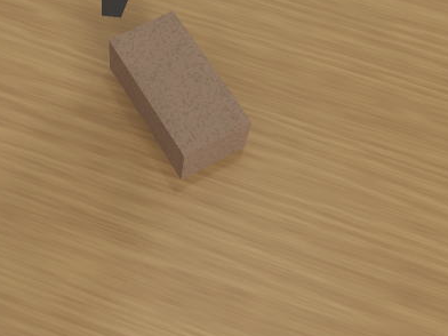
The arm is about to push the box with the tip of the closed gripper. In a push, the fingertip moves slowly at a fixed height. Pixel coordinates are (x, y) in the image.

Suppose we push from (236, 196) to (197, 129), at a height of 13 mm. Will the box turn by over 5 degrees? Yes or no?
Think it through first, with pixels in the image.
In the image, it goes mostly up.
The center of mass is at (176, 93).
The push's line passes through the center of mass.
Pushing up, through the center of mass, slides it with almost no turn.
Answer: No
